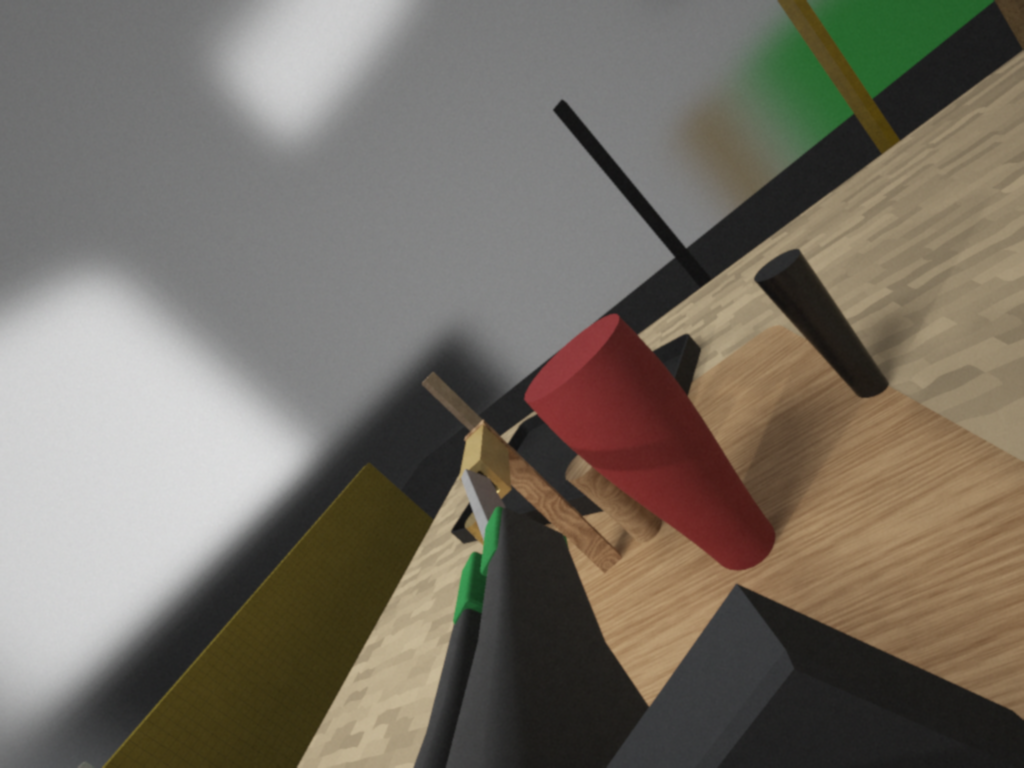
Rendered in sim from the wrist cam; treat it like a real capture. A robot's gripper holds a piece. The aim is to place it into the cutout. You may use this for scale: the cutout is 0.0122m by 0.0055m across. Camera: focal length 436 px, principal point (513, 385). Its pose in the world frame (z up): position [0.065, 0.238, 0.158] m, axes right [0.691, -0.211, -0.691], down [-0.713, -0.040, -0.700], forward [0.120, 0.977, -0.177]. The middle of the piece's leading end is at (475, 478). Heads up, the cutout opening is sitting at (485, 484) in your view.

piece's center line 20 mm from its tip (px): (483, 494)
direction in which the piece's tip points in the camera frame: [-0.23, -0.11, 0.97]
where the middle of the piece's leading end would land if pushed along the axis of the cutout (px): (475, 475)
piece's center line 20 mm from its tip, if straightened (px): (472, 500)

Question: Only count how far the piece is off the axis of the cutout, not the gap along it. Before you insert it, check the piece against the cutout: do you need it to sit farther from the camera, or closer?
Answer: Farther

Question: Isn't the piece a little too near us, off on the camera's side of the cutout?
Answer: Yes

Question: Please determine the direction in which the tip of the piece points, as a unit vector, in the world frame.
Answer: [0.03, 1.00, 0.06]

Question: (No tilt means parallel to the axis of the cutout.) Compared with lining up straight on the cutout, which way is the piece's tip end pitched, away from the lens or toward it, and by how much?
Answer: Away from the lens, 6.5°

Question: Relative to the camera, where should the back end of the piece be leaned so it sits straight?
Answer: Away from the camera

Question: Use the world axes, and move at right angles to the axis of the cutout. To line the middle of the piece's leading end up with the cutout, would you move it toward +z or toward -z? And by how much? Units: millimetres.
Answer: -z, 6 mm

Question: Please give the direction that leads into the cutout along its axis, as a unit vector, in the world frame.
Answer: [0.23, 0.97, 0.00]

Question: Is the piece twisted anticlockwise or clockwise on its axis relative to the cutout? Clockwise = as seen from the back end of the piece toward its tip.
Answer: anticlockwise

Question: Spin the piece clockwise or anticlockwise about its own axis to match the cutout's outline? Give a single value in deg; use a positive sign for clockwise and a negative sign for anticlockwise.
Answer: 19.8

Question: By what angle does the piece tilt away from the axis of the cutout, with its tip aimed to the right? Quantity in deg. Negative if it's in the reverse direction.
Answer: -10.3
